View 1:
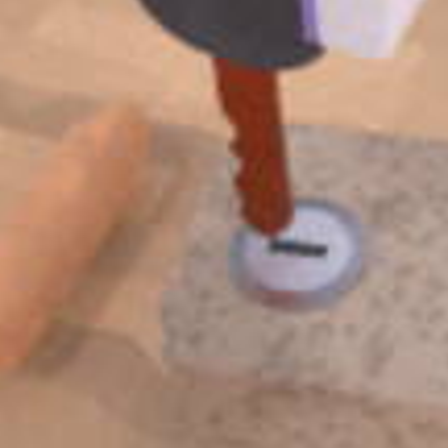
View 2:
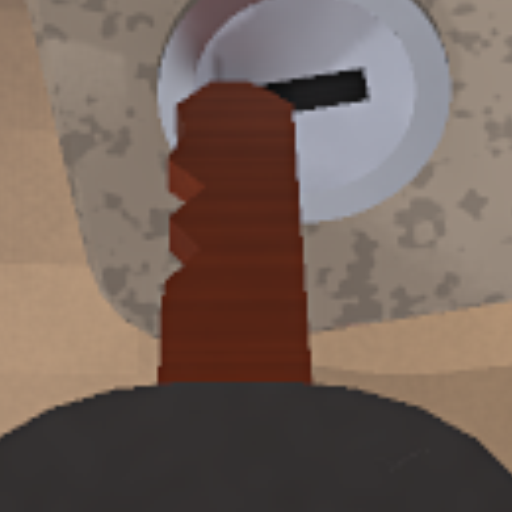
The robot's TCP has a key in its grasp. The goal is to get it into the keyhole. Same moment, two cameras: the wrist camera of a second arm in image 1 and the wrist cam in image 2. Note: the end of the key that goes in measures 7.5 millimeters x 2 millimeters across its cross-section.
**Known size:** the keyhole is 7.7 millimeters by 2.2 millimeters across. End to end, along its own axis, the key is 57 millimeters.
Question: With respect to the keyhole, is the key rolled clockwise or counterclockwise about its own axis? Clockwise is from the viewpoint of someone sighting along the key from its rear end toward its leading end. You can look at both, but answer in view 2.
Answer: clockwise
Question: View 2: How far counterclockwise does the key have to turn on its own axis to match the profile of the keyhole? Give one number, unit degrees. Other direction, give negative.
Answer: 10
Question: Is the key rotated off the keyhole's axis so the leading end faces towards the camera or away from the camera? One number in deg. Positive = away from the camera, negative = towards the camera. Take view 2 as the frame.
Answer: 0
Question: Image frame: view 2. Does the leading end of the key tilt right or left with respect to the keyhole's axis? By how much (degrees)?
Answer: 0°
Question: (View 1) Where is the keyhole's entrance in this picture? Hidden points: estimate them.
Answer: x=298, y=248
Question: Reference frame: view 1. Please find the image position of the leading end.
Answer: x=266, y=231
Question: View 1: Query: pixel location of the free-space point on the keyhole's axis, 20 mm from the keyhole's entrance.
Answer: x=283, y=139
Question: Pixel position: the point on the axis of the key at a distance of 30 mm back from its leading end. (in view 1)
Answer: x=242, y=59
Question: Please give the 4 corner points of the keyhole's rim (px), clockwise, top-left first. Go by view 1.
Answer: x=271, y=238, x=329, y=246, x=325, y=259, x=267, y=251
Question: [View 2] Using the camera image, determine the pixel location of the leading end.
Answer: x=229, y=95
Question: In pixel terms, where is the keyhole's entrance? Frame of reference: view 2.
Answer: x=304, y=93
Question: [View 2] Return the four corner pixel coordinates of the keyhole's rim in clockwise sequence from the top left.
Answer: x=238, y=87, x=363, y=67, x=369, y=99, x=245, y=120
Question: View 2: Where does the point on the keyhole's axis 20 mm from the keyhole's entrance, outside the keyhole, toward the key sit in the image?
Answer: x=316, y=278
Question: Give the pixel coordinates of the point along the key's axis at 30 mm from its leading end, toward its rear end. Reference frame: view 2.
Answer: x=233, y=400
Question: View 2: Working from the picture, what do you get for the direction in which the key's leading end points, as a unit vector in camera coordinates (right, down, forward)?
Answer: [-0.01, -0.31, 0.95]
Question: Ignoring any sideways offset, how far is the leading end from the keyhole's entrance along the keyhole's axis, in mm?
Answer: 1 mm
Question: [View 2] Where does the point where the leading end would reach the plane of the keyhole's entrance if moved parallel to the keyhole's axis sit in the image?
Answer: x=229, y=86
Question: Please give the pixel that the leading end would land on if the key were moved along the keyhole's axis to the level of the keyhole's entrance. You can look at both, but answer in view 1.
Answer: x=267, y=236
